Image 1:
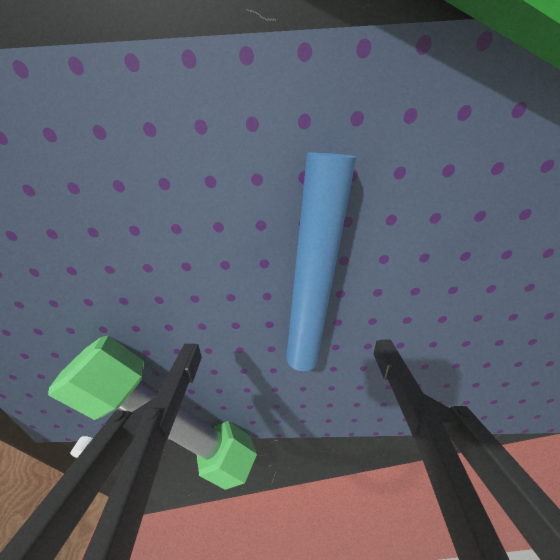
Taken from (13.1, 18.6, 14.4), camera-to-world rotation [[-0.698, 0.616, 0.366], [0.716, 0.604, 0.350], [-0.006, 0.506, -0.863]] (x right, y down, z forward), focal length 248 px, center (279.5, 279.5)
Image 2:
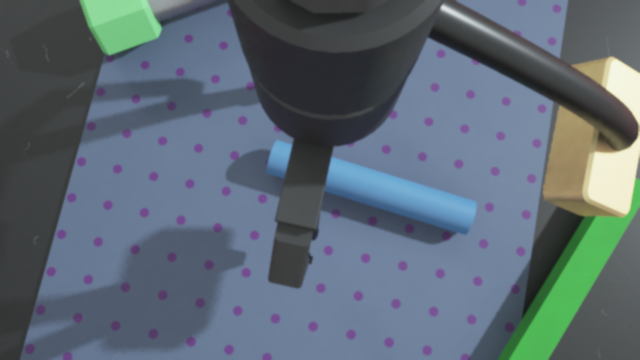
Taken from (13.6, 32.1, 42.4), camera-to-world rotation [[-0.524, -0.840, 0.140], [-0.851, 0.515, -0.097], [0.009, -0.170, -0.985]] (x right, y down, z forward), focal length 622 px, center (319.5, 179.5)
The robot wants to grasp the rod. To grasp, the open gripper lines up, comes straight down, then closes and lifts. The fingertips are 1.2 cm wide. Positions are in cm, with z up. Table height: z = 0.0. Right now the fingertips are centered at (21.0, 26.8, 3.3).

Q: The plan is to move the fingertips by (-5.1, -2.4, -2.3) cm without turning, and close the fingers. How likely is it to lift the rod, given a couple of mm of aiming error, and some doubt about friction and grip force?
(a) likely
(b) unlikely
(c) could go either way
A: a

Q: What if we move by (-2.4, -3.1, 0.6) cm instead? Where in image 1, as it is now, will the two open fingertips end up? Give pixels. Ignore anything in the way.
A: (174, 304) and (381, 300)

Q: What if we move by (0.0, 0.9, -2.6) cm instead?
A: (220, 329) and (370, 326)
